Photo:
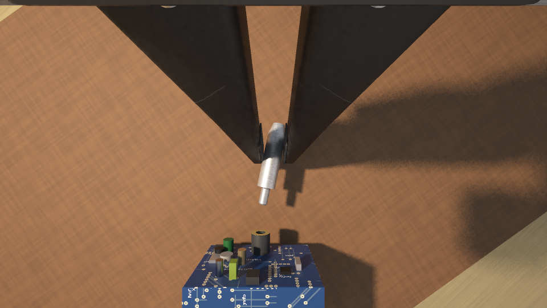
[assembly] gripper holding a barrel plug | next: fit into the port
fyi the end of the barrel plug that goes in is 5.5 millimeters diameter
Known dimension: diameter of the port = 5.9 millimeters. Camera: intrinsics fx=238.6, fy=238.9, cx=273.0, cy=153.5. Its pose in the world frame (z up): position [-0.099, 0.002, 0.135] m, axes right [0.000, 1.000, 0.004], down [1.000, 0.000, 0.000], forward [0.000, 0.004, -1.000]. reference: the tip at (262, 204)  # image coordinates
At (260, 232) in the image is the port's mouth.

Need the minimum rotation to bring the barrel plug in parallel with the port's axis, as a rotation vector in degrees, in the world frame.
[0, 4, 12]

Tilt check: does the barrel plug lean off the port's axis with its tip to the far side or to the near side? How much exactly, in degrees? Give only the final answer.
near side, 4°

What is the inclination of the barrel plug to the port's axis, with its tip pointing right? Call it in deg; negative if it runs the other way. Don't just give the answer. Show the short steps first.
Tip at (262, 204)
50 mm back along its center line: (278, 127)
If it were straight, that would be at (262, 124)
The difference has a component of 16.0 px right
At about 1.58 px/mm, that's 16.0 / 1.58 = 10.1 mm
Its back end leans asin(10.1 / 50) = 12° that way, so its tip points left
Final answer: -12

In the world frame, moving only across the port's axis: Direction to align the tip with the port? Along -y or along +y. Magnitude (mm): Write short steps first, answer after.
Move right ≈ -1.2 mm, along [0.00, 1.00, -0.05]
Move to the far side ≈ -0.4 mm, along [0.00, -0.05, -1.00]
y: -1.2 × 1.0 + -0.4 × -0.05 = -1.2 mm
Final answer: -y, 1.2 mm
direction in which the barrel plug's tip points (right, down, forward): [-0.20, 0.98, -0.07]
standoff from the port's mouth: 17.2 mm
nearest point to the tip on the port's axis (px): (260, 204)
